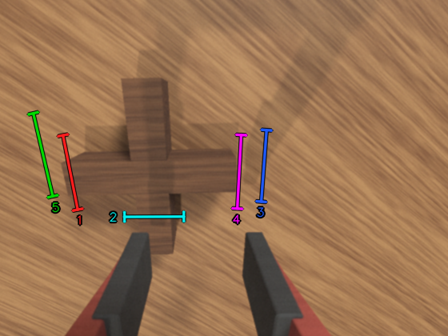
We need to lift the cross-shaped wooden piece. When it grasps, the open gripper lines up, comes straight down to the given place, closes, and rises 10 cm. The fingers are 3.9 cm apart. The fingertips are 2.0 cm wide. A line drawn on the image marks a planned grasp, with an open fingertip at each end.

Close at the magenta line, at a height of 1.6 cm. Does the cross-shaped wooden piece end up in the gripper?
Yes.
